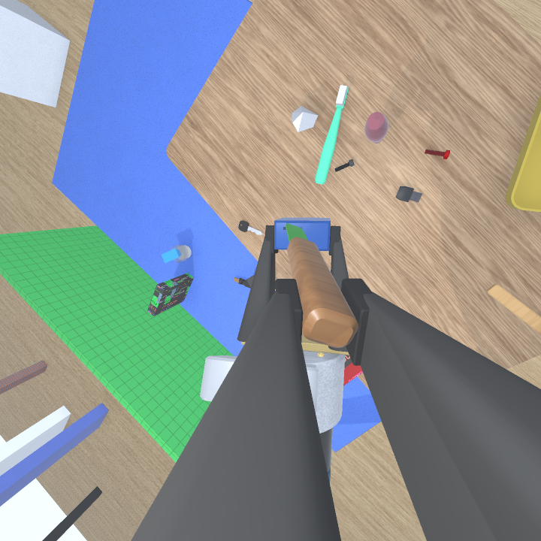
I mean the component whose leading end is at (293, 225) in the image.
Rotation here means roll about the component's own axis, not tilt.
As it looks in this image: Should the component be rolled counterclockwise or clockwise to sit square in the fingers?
Counterclockwise

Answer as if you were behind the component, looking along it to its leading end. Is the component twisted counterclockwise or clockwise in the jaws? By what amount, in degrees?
20 degrees clockwise

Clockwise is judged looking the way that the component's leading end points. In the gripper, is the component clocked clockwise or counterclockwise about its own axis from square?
Clockwise
